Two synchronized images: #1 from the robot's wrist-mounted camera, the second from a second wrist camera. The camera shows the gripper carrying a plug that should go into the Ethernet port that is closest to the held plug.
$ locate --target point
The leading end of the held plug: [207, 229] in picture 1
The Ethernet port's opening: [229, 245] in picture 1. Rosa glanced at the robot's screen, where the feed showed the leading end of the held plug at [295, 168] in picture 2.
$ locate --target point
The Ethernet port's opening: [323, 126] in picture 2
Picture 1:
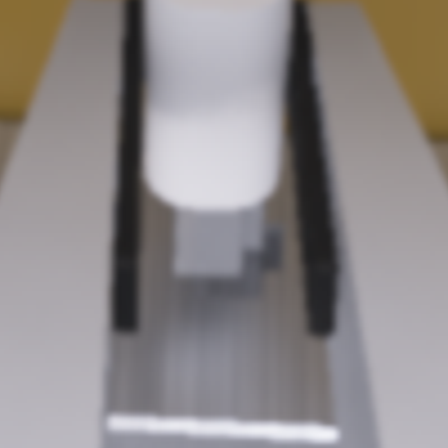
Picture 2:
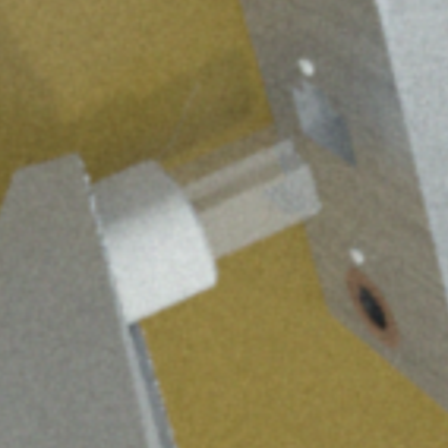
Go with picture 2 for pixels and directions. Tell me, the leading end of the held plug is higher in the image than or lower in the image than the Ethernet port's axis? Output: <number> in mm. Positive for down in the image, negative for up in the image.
3.0

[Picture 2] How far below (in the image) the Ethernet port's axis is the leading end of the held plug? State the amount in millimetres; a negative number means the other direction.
3.0

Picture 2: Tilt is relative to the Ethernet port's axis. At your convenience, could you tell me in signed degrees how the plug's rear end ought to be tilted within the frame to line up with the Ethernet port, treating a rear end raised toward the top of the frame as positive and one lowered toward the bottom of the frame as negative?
-3°

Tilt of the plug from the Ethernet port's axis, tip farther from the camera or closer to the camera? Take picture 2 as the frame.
Closer

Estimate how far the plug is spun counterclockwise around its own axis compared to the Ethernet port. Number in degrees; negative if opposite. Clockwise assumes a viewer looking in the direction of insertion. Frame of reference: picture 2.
2
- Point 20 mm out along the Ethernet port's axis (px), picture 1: [235, 141]
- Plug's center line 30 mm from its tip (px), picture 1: [215, 35]
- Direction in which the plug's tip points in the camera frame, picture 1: [0.00, 0.74, 0.67]
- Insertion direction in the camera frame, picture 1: [0.00, 0.67, 0.74]
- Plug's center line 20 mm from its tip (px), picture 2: [146, 235]
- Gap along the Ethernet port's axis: 5.9 mm
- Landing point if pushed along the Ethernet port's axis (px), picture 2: [335, 147]
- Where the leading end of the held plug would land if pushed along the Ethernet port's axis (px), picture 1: [206, 258]
